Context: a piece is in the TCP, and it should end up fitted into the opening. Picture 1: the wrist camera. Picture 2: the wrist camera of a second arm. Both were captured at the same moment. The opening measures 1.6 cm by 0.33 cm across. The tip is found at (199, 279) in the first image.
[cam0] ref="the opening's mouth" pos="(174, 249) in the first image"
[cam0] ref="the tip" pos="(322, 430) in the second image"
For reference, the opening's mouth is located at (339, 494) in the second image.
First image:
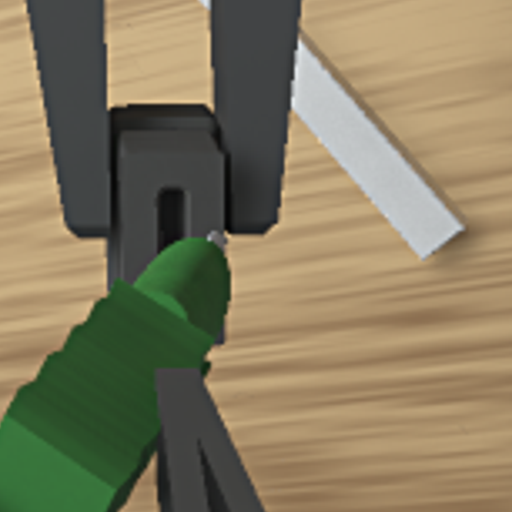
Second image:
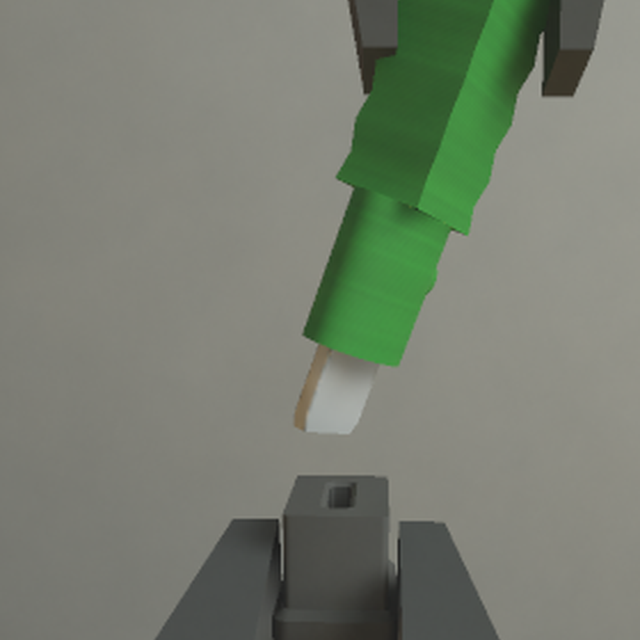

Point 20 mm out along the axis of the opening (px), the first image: (189, 303)
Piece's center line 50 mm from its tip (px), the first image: (74, 452)
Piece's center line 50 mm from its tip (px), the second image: (460, 56)
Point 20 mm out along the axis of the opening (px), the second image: (340, 348)
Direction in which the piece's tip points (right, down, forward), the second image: [-0.35, 0.89, 0.28]
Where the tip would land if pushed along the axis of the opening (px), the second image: (322, 492)
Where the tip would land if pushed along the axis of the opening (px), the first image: (192, 256)
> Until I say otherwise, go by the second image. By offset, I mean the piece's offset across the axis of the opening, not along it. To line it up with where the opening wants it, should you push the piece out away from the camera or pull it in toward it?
Pull in
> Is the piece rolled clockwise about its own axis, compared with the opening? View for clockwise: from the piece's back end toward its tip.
Yes
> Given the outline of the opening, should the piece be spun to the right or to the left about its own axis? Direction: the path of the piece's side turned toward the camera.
Right
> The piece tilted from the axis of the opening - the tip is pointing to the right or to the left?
Left
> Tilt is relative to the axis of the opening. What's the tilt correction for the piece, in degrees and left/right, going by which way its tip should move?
20° right
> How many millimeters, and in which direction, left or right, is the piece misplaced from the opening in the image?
2.4 mm, left
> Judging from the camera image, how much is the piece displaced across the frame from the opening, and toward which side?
2.4 mm toward the left
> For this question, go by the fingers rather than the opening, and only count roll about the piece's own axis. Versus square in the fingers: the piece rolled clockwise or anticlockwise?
Clockwise
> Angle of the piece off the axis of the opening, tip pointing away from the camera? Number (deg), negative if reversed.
1
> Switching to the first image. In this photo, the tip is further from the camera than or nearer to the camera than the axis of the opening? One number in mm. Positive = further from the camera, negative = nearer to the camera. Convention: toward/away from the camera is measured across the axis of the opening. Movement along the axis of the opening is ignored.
1.6
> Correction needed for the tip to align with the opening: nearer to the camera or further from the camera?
Nearer
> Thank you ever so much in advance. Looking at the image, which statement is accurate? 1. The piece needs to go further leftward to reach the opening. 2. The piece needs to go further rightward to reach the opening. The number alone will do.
1
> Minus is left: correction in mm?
-2.1 mm
